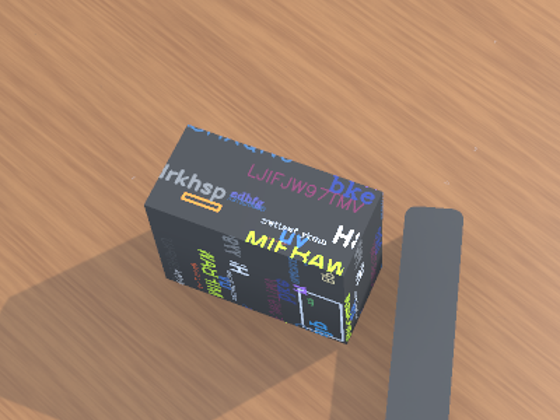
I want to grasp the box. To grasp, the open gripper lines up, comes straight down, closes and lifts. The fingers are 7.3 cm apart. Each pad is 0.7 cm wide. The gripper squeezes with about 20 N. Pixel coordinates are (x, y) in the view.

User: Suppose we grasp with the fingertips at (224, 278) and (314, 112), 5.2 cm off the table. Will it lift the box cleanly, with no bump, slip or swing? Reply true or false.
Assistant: true
